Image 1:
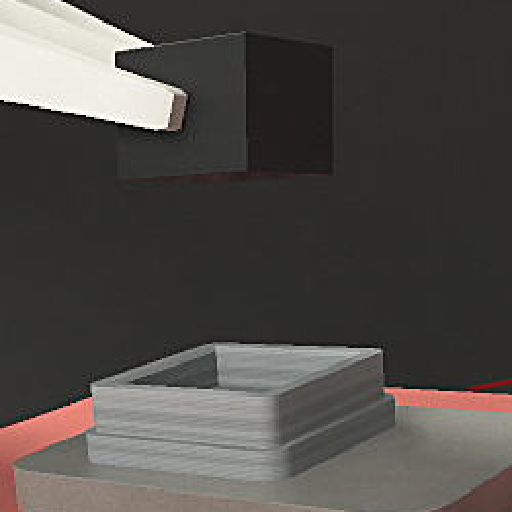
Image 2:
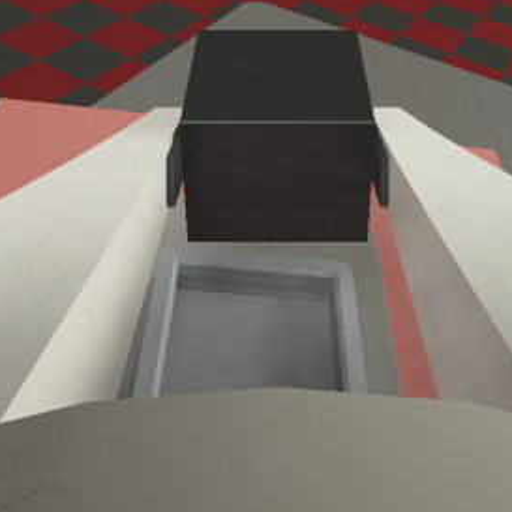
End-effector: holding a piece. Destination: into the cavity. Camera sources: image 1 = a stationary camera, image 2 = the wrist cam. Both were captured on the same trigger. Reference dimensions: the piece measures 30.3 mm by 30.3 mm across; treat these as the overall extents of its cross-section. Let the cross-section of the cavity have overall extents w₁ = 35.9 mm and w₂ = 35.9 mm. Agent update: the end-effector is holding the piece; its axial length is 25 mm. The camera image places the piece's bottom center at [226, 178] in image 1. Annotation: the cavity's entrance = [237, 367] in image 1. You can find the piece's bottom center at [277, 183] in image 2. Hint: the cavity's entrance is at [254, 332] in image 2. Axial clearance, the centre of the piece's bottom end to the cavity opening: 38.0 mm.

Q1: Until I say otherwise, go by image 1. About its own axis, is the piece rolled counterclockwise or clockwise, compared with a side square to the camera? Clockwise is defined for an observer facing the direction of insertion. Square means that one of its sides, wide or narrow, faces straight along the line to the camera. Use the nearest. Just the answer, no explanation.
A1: clockwise
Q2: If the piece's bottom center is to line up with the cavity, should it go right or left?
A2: left
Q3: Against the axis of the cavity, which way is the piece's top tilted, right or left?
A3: right
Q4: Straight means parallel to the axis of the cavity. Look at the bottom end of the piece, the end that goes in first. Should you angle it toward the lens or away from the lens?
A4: away
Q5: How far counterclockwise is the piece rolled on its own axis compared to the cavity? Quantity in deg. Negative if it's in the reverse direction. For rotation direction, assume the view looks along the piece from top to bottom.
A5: 0.0
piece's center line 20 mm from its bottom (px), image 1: [224, 73]
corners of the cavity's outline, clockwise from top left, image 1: [114, 382], [215, 347], [358, 352], [262, 391]
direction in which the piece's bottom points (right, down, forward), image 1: [0.03, 0.99, 0.16]
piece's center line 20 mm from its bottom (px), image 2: [277, 93]
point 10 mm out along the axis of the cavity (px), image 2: [260, 297]
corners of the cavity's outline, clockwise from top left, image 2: [178, 260], [334, 274], [347, 421], [155, 405]
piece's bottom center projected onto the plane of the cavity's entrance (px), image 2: [254, 329]
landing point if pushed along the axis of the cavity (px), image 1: [240, 367]
